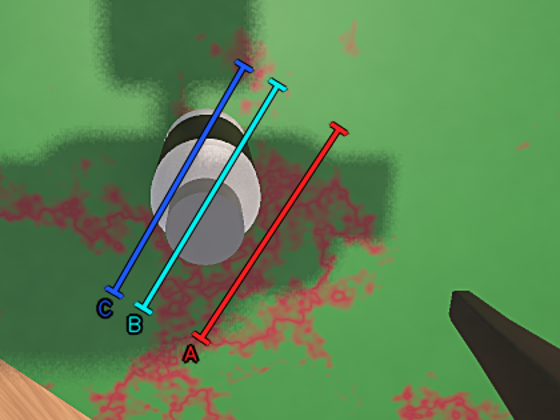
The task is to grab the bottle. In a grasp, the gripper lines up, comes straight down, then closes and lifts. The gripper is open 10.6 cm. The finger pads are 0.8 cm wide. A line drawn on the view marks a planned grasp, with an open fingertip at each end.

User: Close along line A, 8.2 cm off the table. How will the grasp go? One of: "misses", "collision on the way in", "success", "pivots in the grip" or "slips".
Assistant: misses
